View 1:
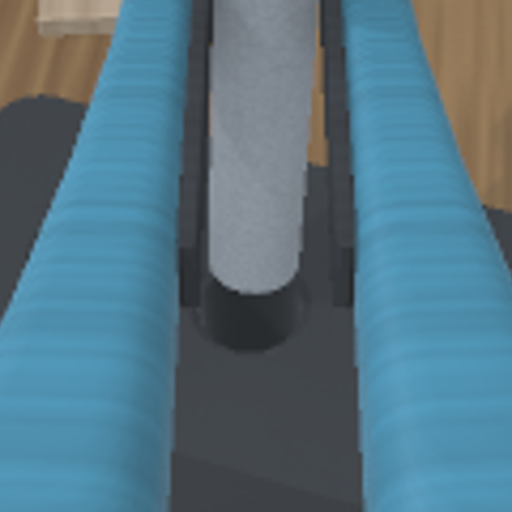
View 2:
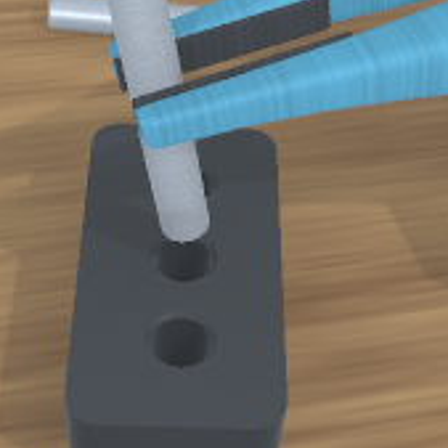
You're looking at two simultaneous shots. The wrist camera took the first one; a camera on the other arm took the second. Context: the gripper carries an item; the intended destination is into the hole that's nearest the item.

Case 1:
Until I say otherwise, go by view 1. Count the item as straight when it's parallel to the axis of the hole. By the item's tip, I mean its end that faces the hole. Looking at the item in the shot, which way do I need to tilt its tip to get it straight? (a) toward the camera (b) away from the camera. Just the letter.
b
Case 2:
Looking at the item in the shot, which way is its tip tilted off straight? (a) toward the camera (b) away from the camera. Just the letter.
a
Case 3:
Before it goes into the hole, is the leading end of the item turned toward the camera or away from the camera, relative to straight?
toward
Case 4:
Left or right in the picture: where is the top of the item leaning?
Right
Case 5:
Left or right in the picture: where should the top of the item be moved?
Left
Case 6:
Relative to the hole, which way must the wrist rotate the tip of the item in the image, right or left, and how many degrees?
Right, 4 degrees
